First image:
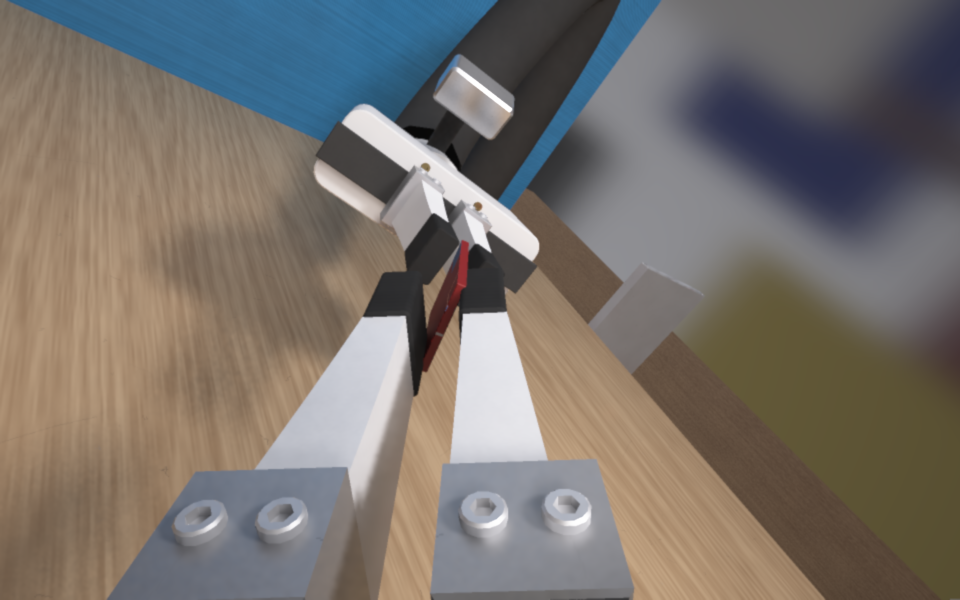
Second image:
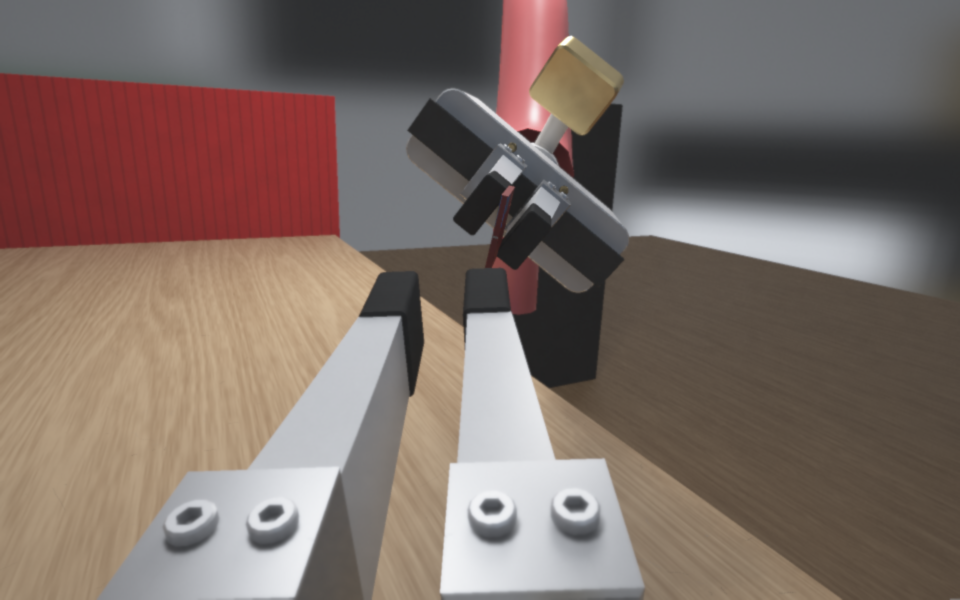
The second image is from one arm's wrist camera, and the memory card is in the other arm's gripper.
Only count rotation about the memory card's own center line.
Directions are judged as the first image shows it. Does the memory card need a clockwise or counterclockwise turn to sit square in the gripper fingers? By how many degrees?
counterclockwise, 26 degrees

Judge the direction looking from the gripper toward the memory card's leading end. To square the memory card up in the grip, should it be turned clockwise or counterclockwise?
counterclockwise
